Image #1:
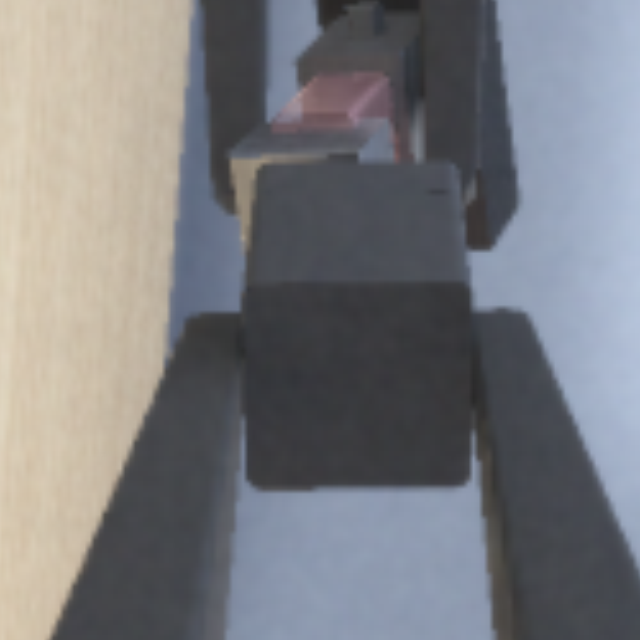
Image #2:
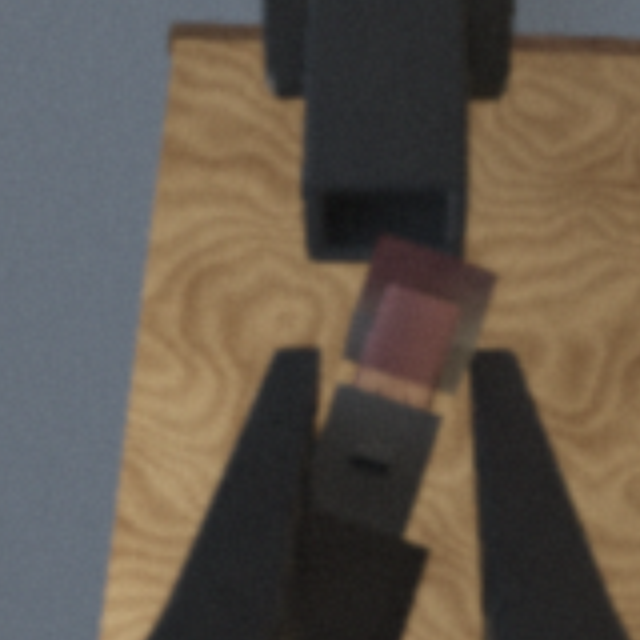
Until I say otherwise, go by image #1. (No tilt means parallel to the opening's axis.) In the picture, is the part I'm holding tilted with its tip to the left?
Yes
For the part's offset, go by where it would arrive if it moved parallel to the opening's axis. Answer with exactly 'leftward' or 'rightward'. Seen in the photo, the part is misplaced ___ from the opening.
leftward
